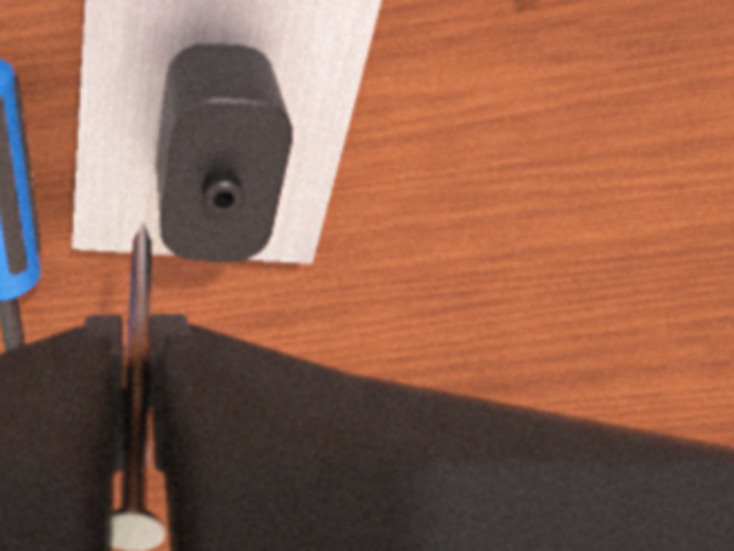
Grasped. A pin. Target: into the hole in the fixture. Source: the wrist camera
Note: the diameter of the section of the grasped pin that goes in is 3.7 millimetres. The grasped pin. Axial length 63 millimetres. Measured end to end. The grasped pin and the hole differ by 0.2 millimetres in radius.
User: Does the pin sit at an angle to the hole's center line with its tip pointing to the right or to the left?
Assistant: Right

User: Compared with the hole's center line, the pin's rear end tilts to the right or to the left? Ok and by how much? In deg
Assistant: Left, 3°

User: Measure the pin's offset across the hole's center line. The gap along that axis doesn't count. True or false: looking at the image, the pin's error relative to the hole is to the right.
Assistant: False

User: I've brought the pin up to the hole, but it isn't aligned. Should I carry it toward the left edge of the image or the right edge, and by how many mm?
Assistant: The right edge, 15.5 mm

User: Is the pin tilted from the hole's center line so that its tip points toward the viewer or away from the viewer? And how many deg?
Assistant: Toward, 2°

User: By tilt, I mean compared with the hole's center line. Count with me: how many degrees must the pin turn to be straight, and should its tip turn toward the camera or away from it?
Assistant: 2 degrees, away from the camera.

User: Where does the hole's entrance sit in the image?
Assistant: x=224, y=200

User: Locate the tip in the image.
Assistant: x=142, y=223

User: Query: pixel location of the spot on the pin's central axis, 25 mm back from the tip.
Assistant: x=139, y=319

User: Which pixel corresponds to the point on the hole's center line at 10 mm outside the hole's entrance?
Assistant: x=229, y=231

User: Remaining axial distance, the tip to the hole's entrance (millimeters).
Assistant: 6.2 mm

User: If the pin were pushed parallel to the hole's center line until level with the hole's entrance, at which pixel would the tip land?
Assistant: x=142, y=204

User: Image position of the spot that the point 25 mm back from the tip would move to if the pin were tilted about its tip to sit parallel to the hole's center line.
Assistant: x=146, y=314

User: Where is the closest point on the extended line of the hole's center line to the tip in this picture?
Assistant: x=227, y=219
